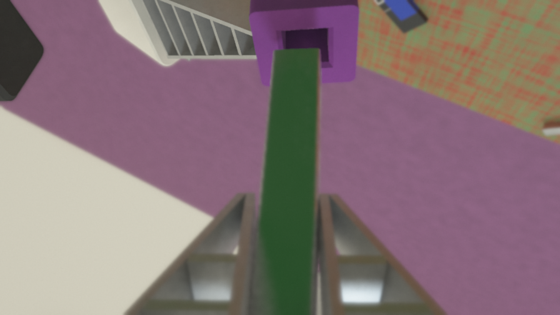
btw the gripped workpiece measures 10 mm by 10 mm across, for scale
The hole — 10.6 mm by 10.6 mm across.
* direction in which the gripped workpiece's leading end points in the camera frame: [0.06, -0.85, 0.52]
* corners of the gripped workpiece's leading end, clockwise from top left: [272, 49], [320, 48], [321, 80], [278, 81]
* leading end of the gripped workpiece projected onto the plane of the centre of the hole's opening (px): [297, 40]
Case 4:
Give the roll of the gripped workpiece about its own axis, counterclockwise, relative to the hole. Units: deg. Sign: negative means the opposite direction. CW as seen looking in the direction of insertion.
0
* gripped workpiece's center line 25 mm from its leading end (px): [292, 164]
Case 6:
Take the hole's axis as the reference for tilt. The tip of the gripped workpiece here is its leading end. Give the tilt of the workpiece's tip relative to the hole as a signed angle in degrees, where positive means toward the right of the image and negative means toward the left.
+3°
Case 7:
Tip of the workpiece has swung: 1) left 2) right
2
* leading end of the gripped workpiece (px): [298, 65]
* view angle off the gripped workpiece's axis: 47°
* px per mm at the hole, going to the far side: 3.2
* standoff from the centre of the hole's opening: 8.0 mm
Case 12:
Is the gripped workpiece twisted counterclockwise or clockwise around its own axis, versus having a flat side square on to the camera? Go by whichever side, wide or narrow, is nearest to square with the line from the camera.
counterclockwise
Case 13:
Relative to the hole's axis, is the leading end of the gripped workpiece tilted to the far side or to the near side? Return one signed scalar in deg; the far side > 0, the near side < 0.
-1
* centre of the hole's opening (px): [305, 49]
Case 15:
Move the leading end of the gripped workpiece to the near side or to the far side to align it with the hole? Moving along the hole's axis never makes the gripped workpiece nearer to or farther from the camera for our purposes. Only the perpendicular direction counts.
far side
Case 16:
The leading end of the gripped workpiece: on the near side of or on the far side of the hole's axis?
near side
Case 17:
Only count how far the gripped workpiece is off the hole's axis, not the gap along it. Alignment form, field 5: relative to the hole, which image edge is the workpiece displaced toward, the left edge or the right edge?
Left edge
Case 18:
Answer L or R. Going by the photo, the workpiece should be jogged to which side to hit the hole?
R
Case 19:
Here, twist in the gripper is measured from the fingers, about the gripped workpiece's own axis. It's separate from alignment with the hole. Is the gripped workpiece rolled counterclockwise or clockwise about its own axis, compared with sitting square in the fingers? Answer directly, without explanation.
counterclockwise
